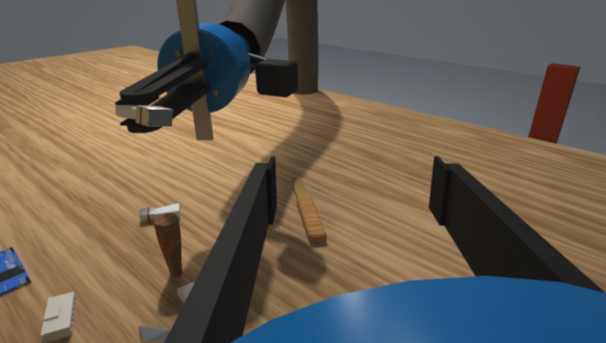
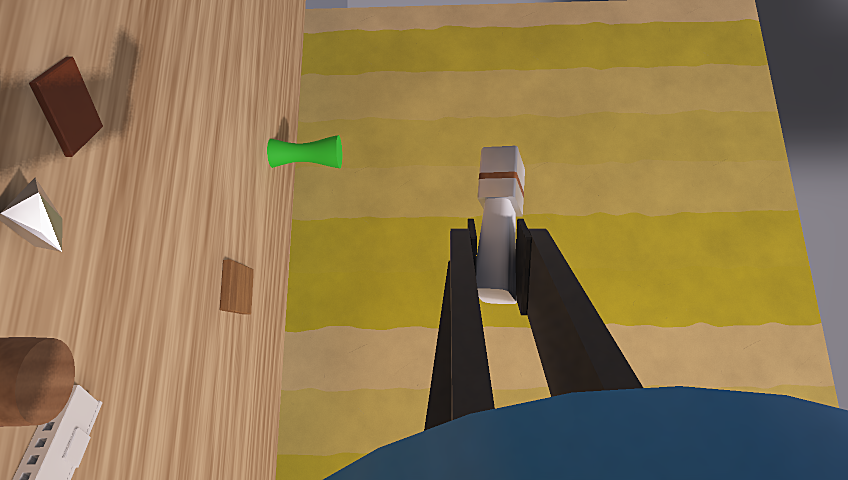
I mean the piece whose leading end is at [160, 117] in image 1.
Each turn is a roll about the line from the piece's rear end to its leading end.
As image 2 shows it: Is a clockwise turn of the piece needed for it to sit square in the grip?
yes

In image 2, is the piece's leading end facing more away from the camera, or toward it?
away

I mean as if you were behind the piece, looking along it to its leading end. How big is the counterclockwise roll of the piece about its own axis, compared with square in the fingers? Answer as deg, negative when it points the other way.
15.9
